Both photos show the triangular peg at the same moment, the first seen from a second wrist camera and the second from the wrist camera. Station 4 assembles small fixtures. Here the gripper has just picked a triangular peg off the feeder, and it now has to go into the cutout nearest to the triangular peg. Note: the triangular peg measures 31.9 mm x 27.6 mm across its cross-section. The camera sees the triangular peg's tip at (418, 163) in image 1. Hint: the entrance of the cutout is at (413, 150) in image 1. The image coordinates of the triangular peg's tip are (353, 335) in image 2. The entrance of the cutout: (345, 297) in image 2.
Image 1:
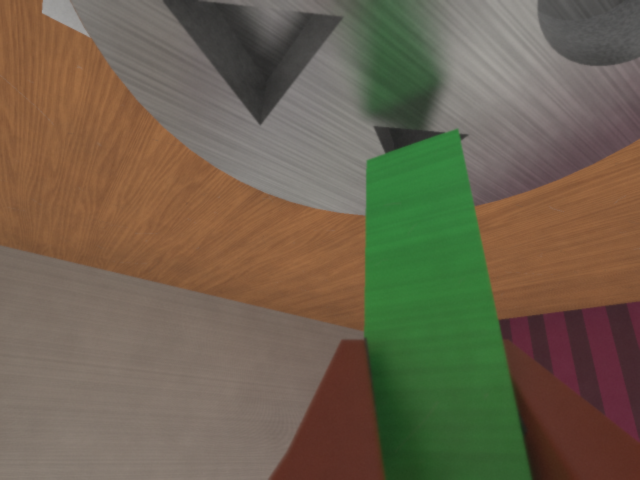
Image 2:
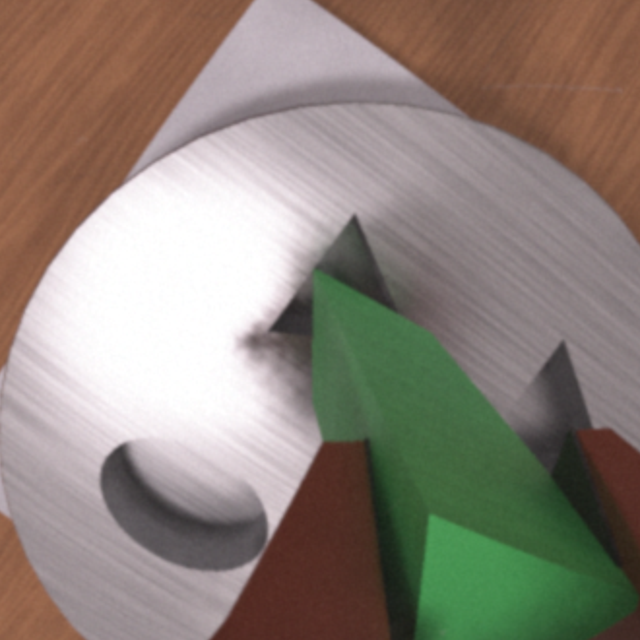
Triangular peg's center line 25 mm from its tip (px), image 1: (424, 219)
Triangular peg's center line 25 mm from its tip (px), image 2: (373, 375)
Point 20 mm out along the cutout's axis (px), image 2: (353, 315)
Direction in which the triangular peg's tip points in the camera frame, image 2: [-0.07, -0.18, 0.98]
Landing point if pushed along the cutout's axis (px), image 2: (348, 323)
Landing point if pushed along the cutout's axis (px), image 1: (414, 138)
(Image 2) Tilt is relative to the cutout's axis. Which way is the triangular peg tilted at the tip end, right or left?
Left
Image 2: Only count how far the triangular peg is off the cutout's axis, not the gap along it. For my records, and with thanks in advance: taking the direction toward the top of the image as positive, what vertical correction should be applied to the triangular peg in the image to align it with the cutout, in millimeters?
+6 mm
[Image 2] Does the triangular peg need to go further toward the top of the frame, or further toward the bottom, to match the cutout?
Further toward the top
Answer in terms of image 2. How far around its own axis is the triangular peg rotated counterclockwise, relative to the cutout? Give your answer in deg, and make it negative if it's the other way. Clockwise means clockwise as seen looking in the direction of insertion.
36
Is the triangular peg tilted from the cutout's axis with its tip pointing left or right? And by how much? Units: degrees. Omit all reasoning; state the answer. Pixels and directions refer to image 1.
Right, 2°
